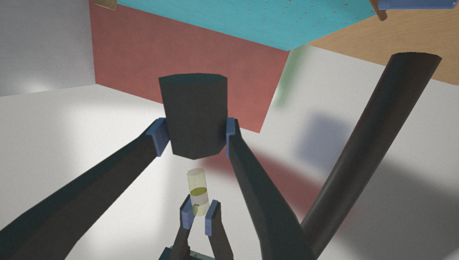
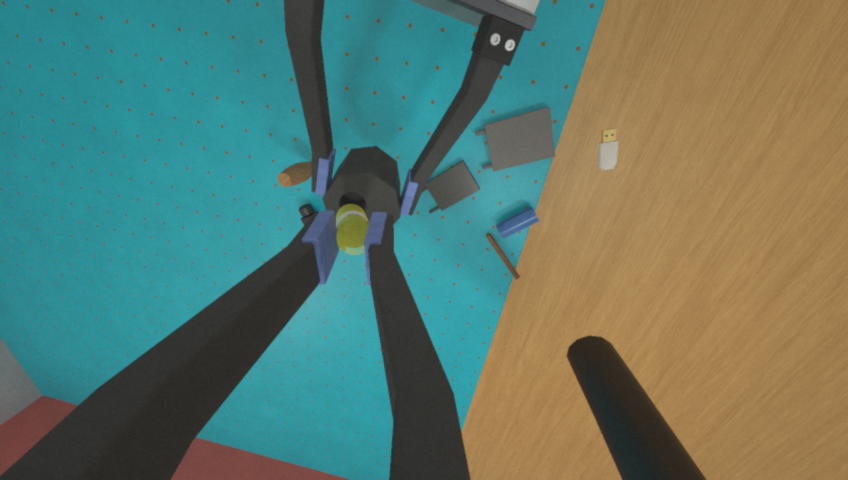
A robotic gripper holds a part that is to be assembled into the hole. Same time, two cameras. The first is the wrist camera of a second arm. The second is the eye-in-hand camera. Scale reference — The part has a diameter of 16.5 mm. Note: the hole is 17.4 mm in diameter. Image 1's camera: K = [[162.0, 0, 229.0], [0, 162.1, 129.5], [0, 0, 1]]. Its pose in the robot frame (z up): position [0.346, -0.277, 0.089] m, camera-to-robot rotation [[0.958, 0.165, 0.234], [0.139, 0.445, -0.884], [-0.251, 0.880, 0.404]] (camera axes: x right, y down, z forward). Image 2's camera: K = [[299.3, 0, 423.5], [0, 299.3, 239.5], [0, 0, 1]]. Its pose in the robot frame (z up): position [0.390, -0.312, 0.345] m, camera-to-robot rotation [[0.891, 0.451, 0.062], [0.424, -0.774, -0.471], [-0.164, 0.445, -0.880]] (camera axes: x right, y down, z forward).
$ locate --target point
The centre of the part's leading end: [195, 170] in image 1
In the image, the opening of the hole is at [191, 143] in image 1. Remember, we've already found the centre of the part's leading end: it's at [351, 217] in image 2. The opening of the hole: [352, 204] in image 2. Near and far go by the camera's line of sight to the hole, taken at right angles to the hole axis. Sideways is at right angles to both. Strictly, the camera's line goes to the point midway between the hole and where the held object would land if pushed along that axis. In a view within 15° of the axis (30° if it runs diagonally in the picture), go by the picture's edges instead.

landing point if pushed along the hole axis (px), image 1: [192, 146]
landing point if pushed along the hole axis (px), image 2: [356, 197]
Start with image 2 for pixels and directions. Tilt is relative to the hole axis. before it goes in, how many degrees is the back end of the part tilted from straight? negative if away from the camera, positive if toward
+19.1°
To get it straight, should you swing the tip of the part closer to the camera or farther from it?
closer
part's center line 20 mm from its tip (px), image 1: [198, 190]
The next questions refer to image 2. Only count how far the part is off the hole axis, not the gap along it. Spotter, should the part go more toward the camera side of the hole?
No
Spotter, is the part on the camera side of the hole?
Yes
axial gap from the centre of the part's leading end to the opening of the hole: 27 mm
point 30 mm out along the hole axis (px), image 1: [195, 169]
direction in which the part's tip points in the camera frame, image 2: [-0.27, -0.28, 0.92]
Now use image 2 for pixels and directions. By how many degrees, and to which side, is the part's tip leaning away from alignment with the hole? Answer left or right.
5.6 degrees, left
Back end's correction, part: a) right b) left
b
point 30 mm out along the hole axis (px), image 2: [345, 227]
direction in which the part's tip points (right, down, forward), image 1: [-0.12, -0.98, -0.14]
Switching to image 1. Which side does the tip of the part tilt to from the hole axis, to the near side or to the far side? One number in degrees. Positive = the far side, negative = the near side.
19.8
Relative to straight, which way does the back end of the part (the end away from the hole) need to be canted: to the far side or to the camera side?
Far side
